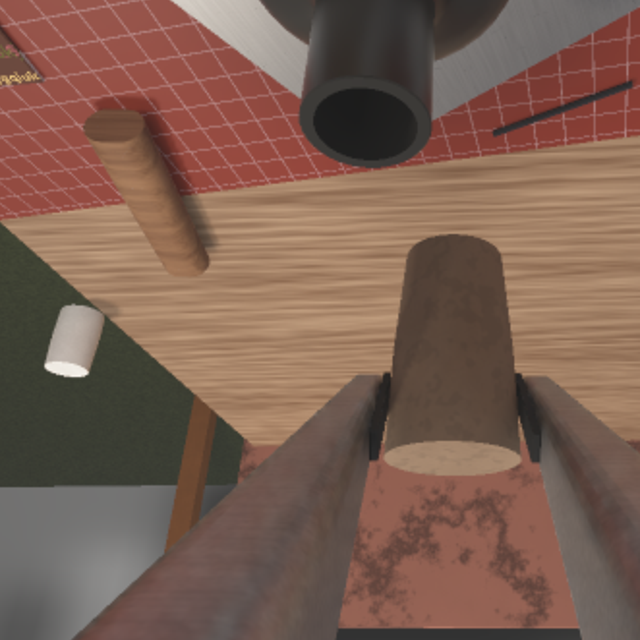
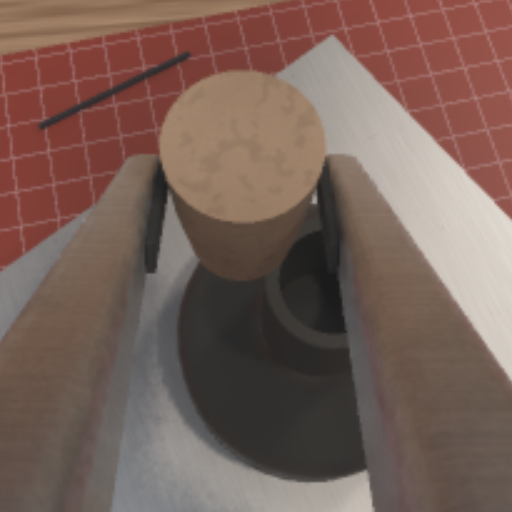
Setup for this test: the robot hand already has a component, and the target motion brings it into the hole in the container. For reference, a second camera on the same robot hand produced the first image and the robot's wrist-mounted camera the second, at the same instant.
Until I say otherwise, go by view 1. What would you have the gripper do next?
Move the component 20 mm left. Then push it straight in.
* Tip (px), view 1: (454, 260)
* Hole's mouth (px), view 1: (365, 126)
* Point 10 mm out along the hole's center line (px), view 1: (363, 160)
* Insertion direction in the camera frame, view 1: [0.01, -0.87, 0.49]
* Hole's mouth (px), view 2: (332, 280)
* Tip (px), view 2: (241, 229)
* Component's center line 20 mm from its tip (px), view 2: (241, 193)
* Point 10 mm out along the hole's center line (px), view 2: (336, 269)
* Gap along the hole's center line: 35 mm
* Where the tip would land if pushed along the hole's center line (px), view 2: (241, 275)
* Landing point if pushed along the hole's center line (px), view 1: (454, 130)

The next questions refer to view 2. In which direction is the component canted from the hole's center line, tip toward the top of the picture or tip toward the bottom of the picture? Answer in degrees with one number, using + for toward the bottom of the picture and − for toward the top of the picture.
1
